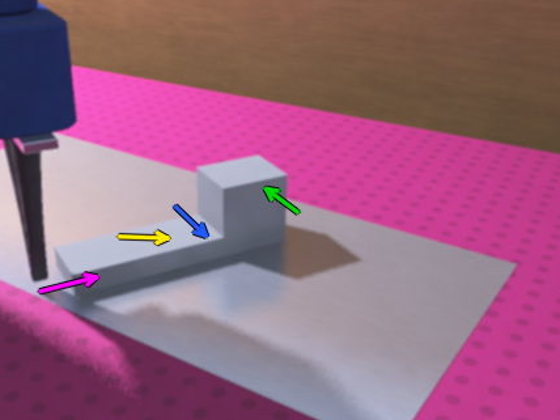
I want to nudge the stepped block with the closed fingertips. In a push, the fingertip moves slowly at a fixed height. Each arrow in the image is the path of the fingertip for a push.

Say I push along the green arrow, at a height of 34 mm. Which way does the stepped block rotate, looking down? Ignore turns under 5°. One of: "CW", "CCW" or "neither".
CCW
